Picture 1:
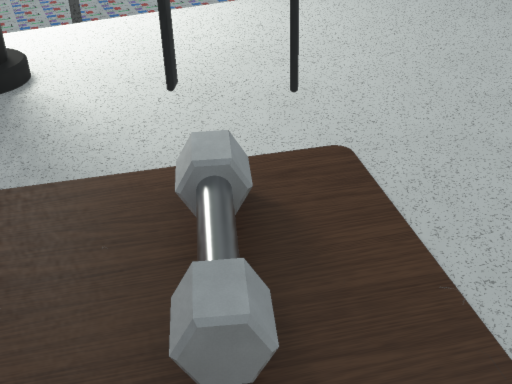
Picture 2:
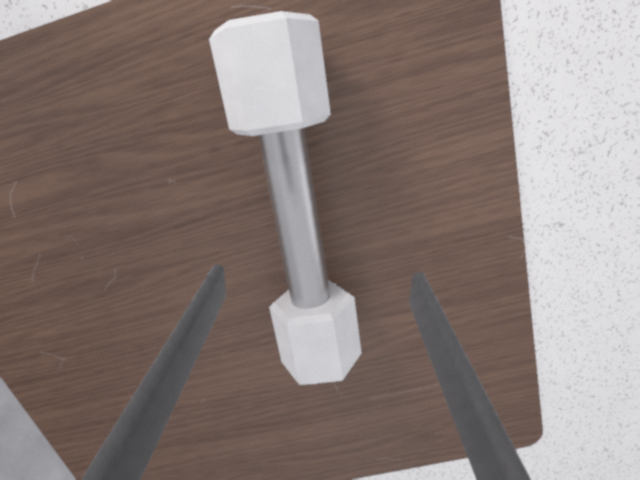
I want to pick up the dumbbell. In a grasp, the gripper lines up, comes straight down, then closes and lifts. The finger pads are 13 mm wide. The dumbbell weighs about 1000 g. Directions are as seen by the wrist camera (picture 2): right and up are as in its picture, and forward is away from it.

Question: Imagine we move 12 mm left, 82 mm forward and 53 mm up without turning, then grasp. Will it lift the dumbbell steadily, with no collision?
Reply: No.

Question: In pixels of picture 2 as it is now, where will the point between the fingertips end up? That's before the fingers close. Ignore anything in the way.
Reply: (296, 170)
